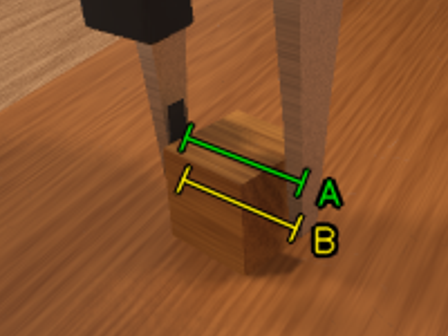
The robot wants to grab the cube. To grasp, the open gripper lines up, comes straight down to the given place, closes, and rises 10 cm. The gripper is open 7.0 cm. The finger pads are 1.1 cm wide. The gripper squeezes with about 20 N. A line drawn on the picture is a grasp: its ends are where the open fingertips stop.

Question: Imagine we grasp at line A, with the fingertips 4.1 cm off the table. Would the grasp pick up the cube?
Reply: Yes.
